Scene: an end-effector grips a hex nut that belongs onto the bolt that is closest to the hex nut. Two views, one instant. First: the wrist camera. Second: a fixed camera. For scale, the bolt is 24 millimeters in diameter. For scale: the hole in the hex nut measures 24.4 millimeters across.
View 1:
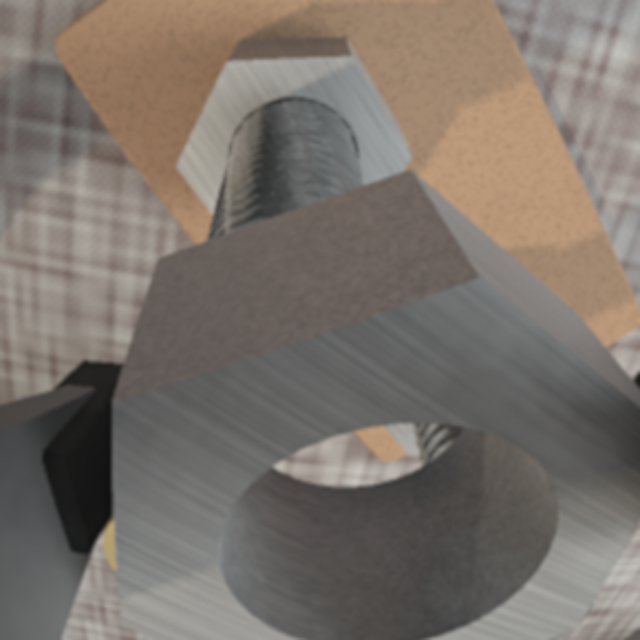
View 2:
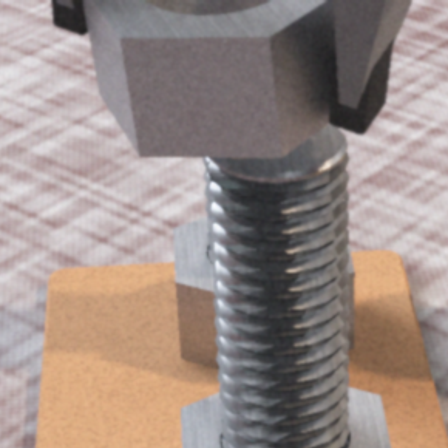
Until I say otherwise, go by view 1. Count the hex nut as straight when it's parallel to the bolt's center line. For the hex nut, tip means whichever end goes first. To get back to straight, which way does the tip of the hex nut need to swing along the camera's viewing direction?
Toward the camera
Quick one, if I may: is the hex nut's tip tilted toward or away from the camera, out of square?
Away
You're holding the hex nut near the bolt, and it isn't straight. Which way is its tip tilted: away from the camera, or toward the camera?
away
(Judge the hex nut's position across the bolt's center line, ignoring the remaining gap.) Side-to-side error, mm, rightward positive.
6.5 mm
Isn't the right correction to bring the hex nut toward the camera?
No
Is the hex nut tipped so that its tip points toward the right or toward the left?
Its tip points toward the left.
